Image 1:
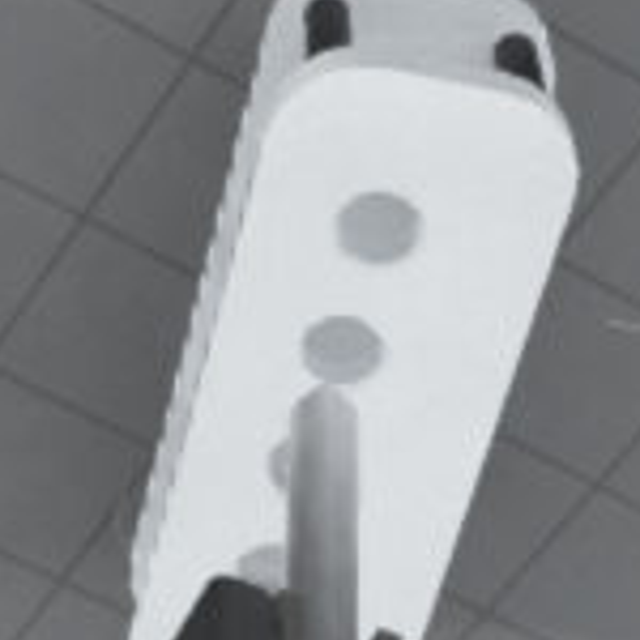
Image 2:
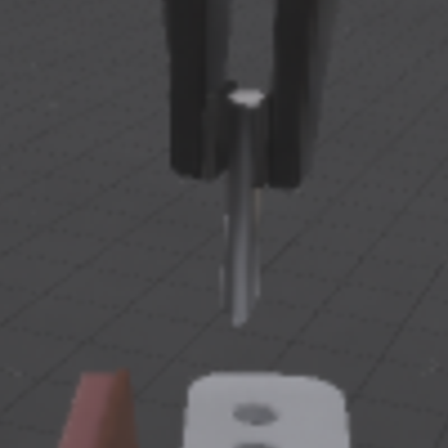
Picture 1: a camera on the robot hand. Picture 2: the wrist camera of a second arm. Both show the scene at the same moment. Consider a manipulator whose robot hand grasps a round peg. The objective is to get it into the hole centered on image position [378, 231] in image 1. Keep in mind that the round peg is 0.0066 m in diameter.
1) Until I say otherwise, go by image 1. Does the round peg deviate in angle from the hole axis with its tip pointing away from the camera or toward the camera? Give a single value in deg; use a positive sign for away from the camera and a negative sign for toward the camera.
-5.4
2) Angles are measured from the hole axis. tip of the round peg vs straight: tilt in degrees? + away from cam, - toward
-5.4°
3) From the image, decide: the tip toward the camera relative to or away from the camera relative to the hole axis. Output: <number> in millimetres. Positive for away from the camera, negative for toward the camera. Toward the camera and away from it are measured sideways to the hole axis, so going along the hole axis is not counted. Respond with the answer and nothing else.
3.7
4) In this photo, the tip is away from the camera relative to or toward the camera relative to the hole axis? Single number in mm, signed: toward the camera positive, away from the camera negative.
-3.7
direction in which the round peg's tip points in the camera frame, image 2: [-0.09, 0.88, 0.47]
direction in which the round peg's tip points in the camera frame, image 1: [0.03, -0.56, 0.83]
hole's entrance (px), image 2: (255, 413)
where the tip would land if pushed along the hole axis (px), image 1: (322, 264)
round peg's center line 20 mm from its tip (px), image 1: (321, 544)
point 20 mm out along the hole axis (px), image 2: (261, 321)
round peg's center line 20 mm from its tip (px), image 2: (242, 227)
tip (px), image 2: (237, 322)
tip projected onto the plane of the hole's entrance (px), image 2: (231, 424)
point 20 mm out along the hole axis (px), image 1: (385, 344)
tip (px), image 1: (325, 390)
